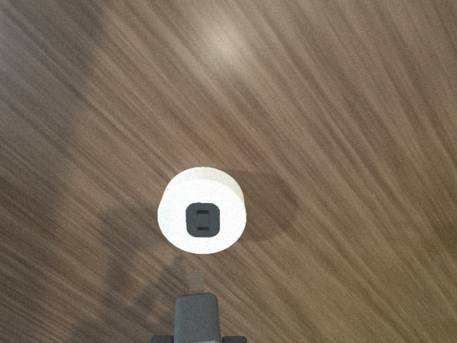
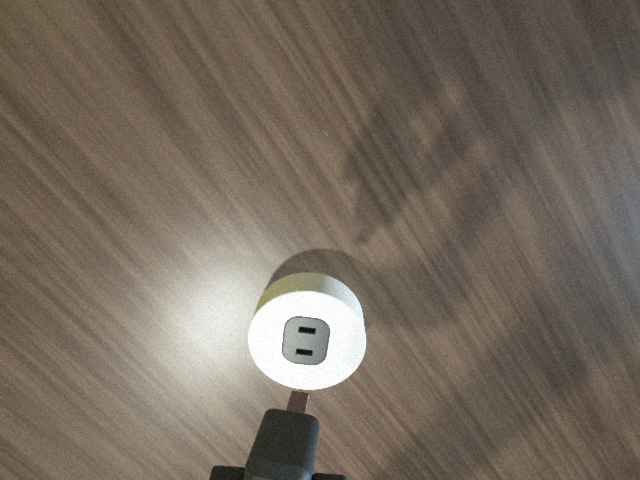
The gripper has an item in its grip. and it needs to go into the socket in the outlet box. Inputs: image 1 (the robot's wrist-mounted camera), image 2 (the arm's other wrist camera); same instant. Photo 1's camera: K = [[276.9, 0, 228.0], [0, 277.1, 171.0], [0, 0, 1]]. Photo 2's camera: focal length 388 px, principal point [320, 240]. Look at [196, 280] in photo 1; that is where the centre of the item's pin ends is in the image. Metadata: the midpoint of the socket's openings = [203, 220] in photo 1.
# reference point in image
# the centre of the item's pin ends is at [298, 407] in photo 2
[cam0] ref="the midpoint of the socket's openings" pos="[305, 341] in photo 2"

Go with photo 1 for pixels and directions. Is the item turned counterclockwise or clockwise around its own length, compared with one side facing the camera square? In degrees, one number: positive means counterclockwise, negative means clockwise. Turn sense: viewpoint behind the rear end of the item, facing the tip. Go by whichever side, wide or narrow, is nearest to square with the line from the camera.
2
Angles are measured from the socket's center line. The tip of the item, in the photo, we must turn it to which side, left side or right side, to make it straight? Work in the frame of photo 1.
right
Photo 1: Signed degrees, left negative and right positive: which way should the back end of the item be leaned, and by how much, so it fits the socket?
-6°
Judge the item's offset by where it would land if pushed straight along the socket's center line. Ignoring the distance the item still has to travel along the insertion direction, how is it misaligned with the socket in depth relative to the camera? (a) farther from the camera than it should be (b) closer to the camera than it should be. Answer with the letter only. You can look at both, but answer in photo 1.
a
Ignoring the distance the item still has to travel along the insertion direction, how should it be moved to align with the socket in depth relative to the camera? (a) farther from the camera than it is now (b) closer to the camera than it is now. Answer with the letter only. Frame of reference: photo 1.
b
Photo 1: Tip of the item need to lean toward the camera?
No
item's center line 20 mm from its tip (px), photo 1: [197, 318]
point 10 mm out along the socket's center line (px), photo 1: [201, 230]
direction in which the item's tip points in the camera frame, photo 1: [-0.12, -0.49, 0.86]
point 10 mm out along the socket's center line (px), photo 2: [304, 354]
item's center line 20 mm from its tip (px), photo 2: [287, 450]
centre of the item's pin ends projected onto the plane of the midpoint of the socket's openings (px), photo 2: [306, 333]
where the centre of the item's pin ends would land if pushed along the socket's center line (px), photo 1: [202, 226]
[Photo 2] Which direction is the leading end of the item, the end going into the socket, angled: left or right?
right
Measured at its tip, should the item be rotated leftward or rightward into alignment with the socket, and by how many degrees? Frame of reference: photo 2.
Leftward, 6°
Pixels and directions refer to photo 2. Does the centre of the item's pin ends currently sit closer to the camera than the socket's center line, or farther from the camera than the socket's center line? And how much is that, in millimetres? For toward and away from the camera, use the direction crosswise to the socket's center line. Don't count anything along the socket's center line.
4 mm closer
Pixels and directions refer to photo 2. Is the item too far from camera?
No
